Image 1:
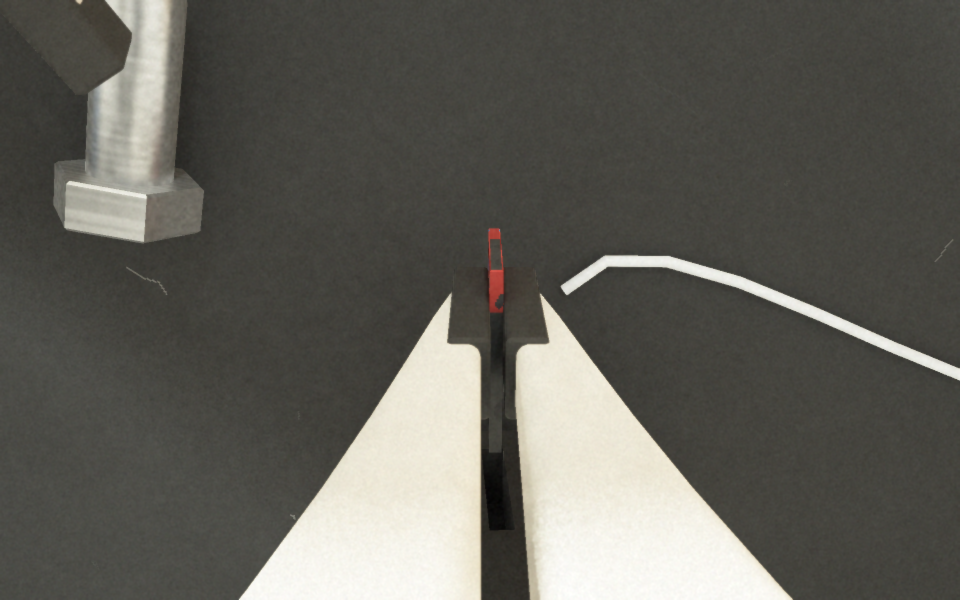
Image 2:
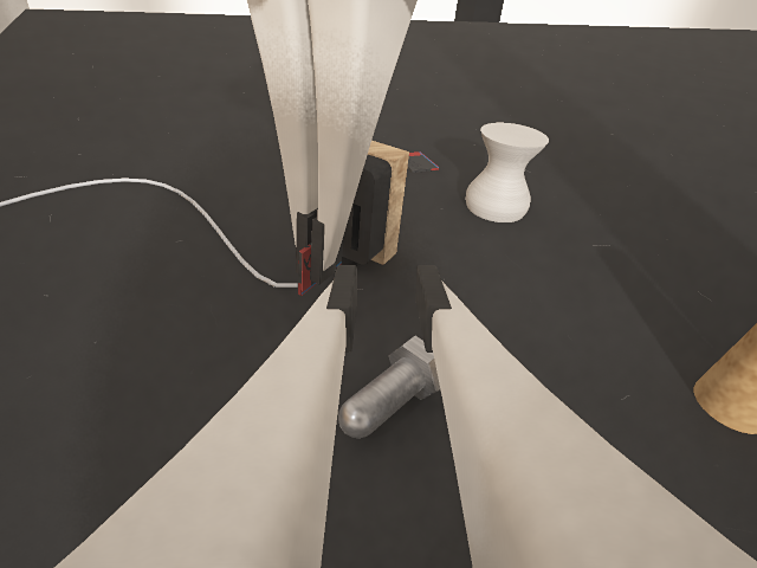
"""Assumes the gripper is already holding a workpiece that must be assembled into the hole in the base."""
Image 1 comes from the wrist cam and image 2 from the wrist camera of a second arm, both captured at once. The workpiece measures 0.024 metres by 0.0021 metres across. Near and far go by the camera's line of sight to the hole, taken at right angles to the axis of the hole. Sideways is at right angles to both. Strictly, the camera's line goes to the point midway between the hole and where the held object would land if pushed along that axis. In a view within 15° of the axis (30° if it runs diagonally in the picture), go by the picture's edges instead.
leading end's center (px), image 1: (494, 418)
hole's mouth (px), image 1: (496, 486)
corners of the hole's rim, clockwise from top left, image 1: (481, 449), (502, 448), (515, 529), (489, 530)
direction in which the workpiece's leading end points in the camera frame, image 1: [0.00, 0.94, 0.35]
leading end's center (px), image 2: (341, 243)
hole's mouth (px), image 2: (355, 228)
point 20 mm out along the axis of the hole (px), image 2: (332, 245)
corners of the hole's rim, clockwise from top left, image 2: (353, 203), (360, 206), (357, 251), (350, 248)
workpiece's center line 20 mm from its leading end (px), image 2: (316, 261)
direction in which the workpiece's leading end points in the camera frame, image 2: [0.51, -0.49, 0.70]
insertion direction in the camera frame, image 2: [0.51, -0.49, 0.70]
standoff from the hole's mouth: 12.7 mm
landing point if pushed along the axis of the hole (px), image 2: (356, 232)
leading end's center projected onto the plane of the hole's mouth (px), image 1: (493, 479)

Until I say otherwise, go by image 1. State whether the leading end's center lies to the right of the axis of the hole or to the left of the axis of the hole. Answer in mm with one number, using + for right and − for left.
-0.6

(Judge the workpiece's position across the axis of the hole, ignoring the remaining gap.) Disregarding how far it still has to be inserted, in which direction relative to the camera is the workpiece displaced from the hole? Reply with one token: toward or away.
away

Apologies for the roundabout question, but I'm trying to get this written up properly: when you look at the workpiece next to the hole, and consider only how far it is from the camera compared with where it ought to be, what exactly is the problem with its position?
It's too far from the camera

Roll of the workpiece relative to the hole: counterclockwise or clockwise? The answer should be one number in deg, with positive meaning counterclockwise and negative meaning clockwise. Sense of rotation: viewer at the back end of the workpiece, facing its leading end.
-3

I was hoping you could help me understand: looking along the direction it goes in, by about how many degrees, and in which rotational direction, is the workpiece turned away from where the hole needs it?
3° clockwise
